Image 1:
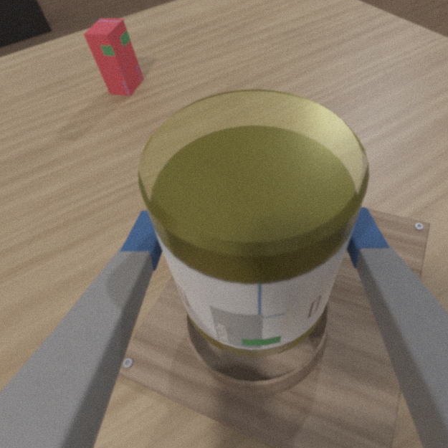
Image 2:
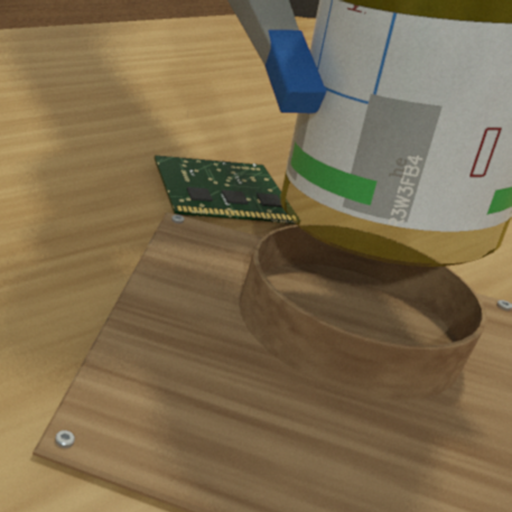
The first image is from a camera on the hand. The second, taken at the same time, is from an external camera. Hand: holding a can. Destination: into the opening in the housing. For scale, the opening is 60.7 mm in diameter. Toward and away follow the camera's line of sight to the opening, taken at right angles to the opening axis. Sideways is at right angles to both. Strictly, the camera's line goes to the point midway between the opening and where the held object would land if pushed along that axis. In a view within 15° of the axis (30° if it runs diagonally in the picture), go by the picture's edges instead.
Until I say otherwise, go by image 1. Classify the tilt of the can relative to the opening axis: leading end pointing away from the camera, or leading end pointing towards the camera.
Away

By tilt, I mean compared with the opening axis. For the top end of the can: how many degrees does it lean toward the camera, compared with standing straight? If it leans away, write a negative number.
+3°

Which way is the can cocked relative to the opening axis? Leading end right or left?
Left

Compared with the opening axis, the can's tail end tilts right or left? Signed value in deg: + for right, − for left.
4

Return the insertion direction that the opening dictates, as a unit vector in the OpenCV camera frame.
[0.09, 0.62, 0.78]

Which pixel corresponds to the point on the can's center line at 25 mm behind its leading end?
x=254, y=253

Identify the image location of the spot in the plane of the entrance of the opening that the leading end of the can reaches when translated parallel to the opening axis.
x=258, y=308

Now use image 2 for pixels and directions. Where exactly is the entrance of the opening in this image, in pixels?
x=365, y=277

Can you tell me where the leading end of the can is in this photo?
x=384, y=219

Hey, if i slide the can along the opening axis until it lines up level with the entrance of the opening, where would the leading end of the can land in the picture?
x=361, y=277

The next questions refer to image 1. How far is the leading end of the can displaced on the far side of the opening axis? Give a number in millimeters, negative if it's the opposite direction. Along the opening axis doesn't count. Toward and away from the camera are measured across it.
-0.5

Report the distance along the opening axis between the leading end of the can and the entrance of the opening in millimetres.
18.7 mm

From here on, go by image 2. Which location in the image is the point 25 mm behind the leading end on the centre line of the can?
x=410, y=130

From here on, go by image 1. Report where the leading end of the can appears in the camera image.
x=255, y=287

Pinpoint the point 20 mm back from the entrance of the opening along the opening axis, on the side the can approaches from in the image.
x=251, y=285

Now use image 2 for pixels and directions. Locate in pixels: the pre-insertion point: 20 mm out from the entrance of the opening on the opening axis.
x=391, y=216

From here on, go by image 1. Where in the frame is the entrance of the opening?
x=256, y=307

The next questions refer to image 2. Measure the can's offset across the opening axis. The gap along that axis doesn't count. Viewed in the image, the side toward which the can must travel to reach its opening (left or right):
Right

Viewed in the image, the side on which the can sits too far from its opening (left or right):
Left
